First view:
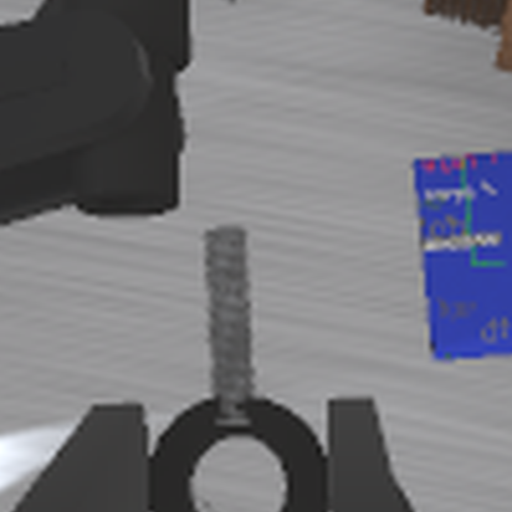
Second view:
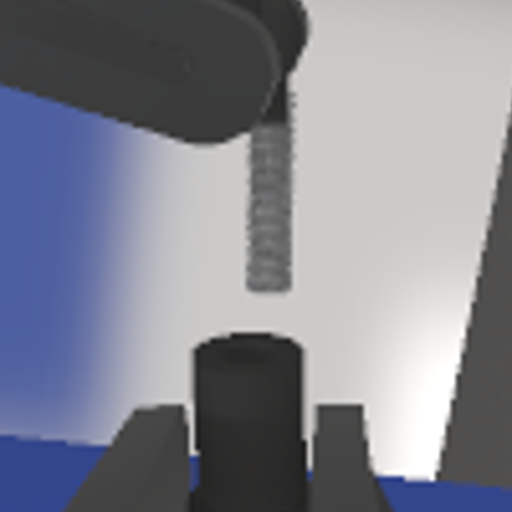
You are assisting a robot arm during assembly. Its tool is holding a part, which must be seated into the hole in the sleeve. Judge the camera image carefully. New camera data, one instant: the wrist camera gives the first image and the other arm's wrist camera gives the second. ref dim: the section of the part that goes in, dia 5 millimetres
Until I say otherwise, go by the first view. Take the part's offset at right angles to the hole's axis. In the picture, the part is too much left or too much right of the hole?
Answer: Too much right

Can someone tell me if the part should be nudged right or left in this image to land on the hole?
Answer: It should be nudged left.

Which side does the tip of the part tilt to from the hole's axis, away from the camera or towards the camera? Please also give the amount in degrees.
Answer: towards, 2 degrees

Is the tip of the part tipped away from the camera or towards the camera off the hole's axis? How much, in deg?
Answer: towards, 2 degrees
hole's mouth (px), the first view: [126, 205]
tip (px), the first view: [225, 230]
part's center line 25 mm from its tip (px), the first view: [236, 460]
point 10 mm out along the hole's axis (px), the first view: [127, 294]
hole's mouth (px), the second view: [247, 352]
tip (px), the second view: [269, 288]
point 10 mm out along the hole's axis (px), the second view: [244, 258]
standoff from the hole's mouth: 3 mm
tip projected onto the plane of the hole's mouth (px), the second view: [269, 316]
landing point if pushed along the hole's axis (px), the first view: [224, 202]

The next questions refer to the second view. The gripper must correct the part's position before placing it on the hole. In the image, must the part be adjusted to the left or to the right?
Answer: To the left

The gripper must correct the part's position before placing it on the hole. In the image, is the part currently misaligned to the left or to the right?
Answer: To the right
